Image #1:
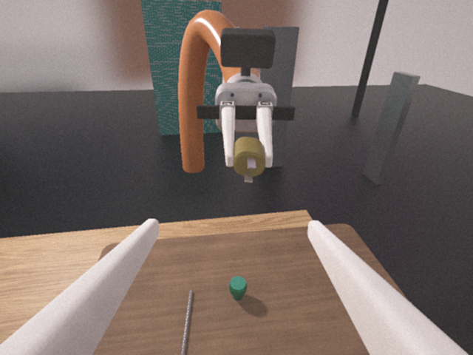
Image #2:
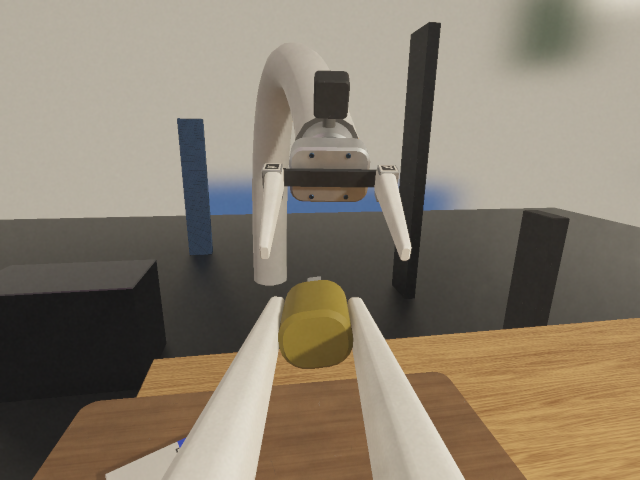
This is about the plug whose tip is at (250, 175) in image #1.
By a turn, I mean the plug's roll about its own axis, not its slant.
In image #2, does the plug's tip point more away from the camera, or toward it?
Away
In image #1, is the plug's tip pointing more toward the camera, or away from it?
Toward
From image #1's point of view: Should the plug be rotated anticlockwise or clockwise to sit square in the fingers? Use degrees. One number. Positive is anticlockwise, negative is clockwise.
9
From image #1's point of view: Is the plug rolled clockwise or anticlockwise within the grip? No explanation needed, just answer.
Clockwise
